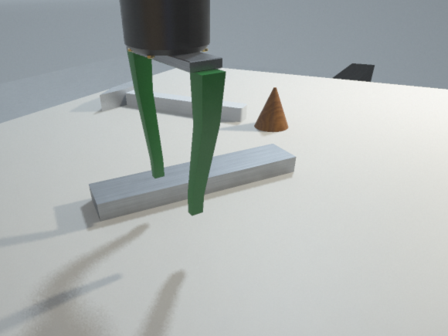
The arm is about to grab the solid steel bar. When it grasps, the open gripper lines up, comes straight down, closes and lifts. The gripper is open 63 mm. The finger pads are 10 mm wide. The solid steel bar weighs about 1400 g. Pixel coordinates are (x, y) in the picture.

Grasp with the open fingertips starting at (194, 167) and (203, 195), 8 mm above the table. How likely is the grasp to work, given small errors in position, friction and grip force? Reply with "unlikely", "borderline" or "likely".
borderline
